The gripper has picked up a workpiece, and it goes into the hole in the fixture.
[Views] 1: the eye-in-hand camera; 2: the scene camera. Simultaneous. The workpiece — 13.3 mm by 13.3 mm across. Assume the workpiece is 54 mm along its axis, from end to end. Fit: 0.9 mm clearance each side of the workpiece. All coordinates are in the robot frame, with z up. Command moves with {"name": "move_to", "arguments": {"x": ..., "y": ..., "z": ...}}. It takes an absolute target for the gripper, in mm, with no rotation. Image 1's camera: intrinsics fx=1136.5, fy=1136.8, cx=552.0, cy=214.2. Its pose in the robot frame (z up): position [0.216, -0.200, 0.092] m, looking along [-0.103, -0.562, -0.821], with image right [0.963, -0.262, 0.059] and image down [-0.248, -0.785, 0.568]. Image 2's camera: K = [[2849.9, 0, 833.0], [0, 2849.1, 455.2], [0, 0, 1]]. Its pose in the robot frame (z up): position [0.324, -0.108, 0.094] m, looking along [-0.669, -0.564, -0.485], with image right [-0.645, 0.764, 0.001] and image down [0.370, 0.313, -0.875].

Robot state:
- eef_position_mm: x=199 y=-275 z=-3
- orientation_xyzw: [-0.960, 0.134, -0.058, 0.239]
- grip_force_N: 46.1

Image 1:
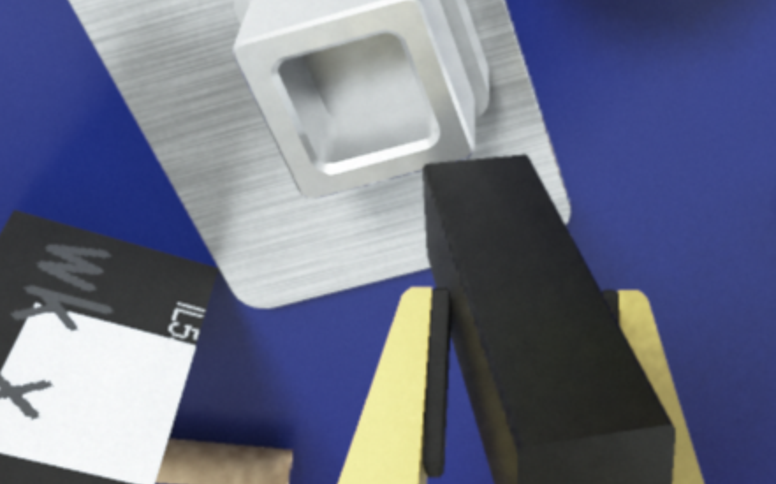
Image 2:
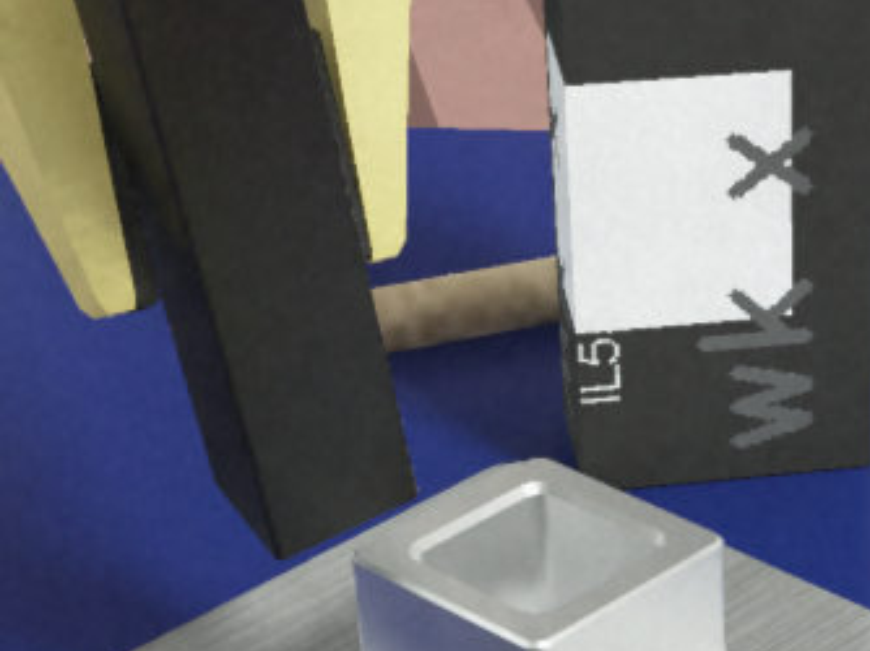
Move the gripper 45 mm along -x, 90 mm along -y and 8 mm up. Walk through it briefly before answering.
Now at x=199 y=-275 z=-3
Move by x=-45 y=-90 z=8
x: 199 - 45 = 154
y: -275 - 90 = -365
z: -3 + 8 = 5
So: {"name": "move_to", "arguments": {"x": 154, "y": -365, "z": 5}}
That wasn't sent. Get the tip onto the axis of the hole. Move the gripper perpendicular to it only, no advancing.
{"name": "move_to", "arguments": {"x": 189, "y": -259, "z": -3}}
